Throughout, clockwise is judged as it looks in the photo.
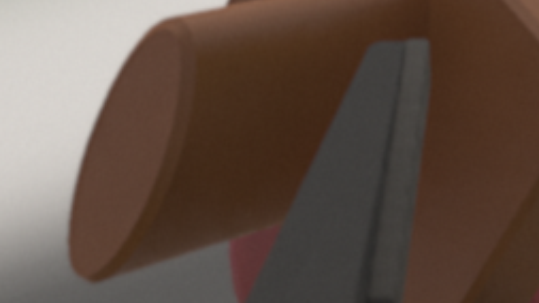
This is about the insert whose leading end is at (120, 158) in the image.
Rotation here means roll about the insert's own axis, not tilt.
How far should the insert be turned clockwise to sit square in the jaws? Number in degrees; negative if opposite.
17
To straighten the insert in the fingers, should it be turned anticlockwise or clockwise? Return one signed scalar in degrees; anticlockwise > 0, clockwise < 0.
-17
